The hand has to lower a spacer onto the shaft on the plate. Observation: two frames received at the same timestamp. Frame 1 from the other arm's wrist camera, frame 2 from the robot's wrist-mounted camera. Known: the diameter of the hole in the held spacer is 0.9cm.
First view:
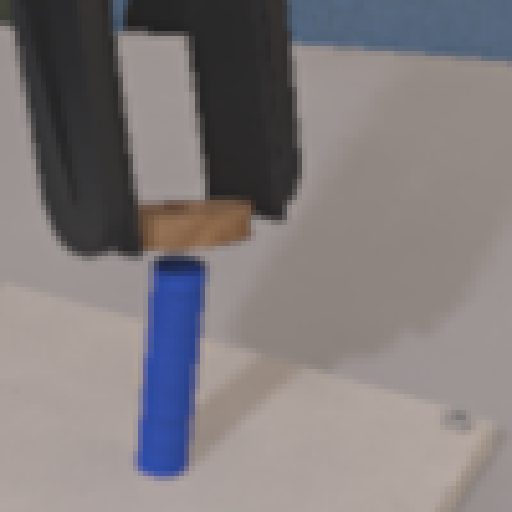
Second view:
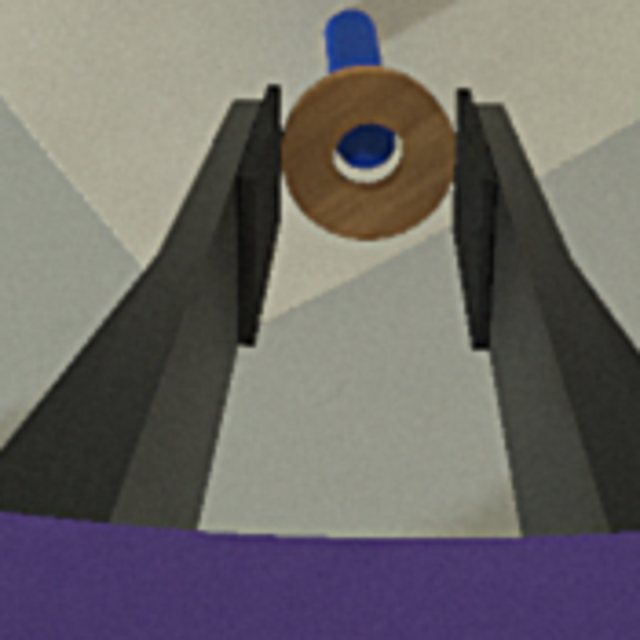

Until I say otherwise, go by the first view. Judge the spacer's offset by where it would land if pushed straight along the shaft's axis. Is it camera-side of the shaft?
No.

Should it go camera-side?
Yes.

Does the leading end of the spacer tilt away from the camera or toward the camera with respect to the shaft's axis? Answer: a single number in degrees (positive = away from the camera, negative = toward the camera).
-14.9

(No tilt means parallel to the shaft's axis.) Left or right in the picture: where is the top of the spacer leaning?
Left
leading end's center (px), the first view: [175, 240]
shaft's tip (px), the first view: [180, 264]
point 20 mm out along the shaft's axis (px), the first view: [191, 135]
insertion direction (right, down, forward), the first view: [-0.06, 0.86, 0.50]
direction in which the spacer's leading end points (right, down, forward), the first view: [0.07, 0.96, 0.26]
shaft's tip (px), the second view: [366, 144]
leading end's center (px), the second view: [366, 148]
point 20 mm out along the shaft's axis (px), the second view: [378, 229]
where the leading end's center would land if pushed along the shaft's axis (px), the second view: [364, 135]
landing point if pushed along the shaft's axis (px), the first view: [173, 261]
